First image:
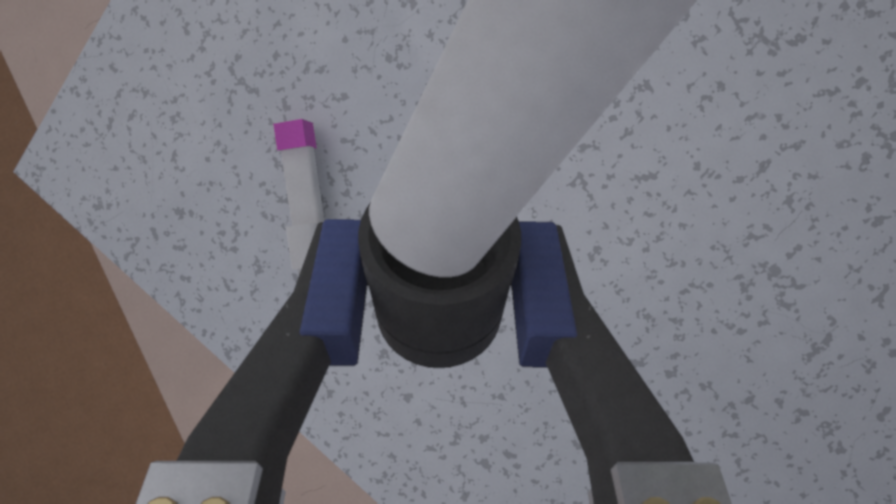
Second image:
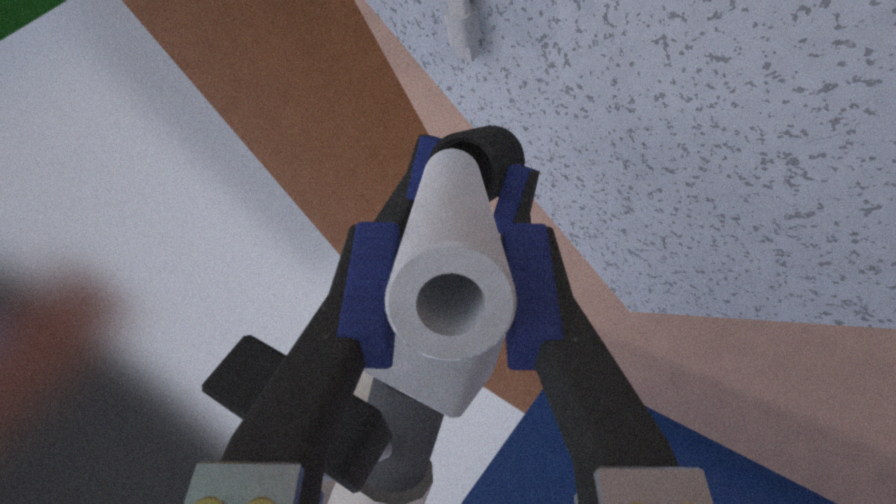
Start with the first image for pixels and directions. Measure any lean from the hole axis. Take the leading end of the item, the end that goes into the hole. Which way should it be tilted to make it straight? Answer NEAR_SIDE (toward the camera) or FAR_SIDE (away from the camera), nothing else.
FAR_SIDE

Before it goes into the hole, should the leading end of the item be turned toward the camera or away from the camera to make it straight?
away

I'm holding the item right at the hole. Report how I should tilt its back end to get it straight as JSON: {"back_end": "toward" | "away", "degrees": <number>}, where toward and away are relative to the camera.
{"back_end": "toward", "degrees": 6}

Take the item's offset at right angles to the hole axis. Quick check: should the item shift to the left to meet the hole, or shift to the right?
It should shift to the right.

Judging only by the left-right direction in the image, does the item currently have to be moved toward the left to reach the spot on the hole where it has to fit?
No

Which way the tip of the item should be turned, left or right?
It should be turned to the right.

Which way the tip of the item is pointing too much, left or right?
It points too much to the left.

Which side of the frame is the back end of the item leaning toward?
Right

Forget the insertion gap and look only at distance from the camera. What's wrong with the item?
Too close to the camera.
